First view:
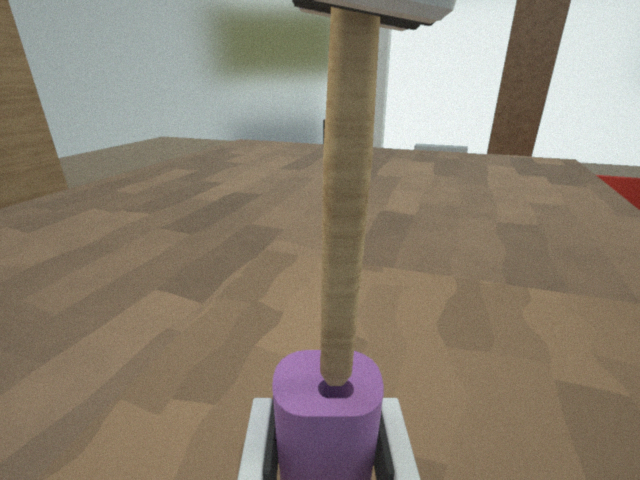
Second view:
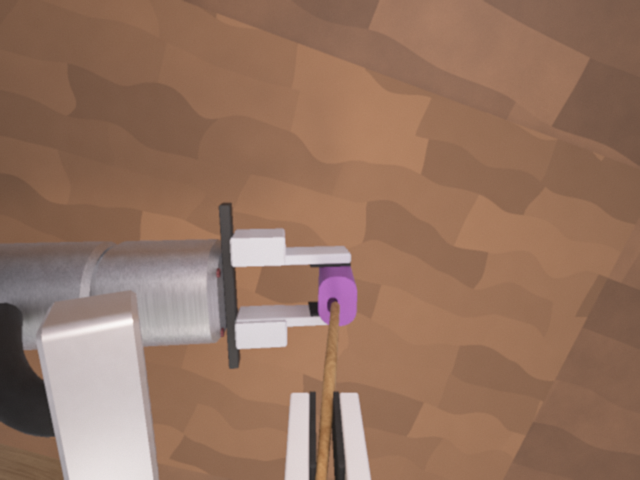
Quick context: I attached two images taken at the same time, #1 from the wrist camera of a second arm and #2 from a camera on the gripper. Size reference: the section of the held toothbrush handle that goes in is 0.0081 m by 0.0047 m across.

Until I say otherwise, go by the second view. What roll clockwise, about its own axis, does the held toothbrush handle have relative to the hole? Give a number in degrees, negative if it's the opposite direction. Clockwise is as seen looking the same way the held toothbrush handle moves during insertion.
0
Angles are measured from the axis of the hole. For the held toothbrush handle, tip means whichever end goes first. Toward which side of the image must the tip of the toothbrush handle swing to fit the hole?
Left
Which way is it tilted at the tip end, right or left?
right
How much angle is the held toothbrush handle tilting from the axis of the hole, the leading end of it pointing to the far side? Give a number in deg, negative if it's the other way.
0
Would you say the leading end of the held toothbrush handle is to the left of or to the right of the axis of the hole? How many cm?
0.2 cm right
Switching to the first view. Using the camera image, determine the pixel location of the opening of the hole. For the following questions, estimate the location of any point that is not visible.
(335, 388)
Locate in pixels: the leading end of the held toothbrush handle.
(335, 380)
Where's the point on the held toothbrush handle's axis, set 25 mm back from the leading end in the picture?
(339, 310)
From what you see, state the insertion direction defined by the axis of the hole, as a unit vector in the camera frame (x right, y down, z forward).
[0.00, 0.88, 0.48]
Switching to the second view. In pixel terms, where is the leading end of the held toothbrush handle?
(335, 305)
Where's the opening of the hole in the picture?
(332, 305)
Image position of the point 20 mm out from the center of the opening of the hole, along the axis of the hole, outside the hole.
(334, 322)
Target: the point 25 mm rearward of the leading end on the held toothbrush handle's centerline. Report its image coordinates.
(333, 328)
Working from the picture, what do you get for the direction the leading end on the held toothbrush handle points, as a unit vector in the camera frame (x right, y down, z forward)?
[0.10, -0.23, 0.97]
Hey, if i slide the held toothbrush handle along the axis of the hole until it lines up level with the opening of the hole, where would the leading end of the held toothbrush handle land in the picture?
(335, 305)
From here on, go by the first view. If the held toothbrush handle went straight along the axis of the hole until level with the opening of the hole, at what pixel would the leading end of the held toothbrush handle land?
(335, 383)
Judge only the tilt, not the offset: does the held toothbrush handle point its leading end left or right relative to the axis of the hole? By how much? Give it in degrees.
0 deg
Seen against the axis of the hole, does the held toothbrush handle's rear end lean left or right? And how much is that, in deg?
0 deg
